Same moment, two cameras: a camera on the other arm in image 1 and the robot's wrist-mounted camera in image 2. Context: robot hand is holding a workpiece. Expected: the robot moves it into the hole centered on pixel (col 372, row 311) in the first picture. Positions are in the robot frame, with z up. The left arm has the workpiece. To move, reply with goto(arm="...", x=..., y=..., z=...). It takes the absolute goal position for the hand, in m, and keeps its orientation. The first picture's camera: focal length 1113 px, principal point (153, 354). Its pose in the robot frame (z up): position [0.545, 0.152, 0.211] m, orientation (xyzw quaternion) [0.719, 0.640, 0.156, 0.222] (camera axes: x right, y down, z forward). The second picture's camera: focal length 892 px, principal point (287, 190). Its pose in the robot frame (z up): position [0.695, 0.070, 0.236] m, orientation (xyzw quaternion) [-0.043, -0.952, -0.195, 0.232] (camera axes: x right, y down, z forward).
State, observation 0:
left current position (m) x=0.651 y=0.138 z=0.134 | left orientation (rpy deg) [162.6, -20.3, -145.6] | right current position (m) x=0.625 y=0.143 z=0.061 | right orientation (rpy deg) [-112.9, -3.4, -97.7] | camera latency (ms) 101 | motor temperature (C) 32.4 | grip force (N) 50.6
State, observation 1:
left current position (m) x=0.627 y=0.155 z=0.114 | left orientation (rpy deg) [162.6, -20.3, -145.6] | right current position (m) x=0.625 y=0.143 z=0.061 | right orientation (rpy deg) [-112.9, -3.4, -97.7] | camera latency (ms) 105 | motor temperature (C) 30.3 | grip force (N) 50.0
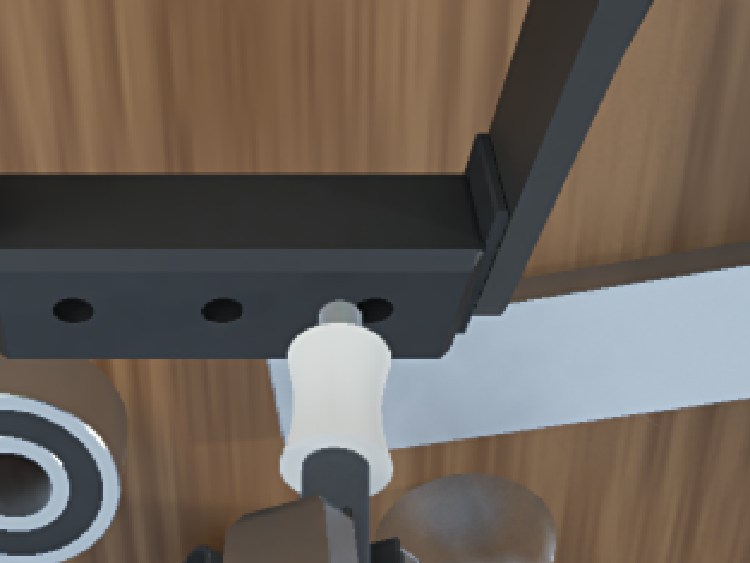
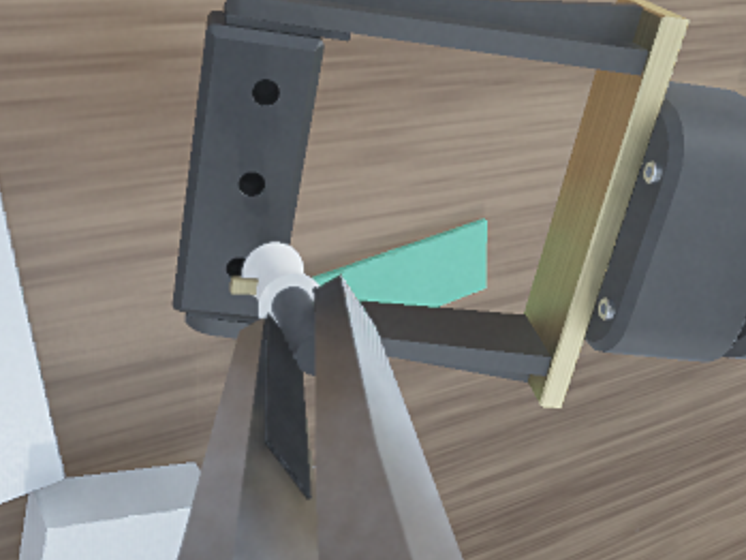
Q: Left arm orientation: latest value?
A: [162.6, -20.3, -145.6]
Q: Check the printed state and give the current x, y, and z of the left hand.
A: x=0.627 y=0.155 z=0.114
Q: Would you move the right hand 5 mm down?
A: goto(arm="right", x=0.625, y=0.143, z=0.056)
